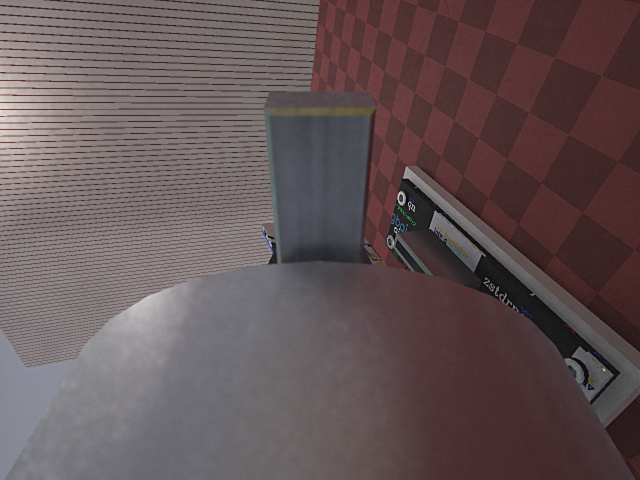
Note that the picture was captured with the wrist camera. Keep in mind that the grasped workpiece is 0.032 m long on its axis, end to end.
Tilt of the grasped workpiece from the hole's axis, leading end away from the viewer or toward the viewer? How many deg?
8.3° away
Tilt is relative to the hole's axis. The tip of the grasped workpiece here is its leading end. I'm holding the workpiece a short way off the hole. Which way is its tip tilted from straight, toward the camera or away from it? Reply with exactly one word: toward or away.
away
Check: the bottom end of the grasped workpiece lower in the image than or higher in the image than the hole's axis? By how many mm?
7.6 mm higher
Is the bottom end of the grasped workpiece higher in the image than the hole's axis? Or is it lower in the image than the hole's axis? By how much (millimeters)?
7.6 mm higher
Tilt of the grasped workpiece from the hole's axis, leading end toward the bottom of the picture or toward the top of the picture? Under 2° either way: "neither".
Down
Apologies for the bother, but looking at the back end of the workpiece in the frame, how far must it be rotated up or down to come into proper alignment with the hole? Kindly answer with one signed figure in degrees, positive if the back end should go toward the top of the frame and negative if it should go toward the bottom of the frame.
-4.3°
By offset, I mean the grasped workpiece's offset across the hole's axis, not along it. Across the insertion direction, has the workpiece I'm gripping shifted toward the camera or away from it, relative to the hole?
It has shifted away from the camera.
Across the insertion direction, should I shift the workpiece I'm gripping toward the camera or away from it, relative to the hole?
I should shift it toward the camera.
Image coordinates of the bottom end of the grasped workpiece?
(370, 247)
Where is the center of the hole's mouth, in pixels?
(414, 265)
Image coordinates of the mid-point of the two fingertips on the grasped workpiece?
(319, 238)
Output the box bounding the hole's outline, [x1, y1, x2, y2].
[395, 238, 438, 296]
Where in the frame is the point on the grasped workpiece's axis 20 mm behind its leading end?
(312, 249)
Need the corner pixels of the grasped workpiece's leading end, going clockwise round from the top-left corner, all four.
(354, 224), (390, 269), (388, 274), (352, 229)
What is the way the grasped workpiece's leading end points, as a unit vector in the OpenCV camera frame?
[0.90, -0.02, 0.44]
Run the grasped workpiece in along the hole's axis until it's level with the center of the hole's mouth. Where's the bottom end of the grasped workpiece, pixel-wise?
(407, 242)
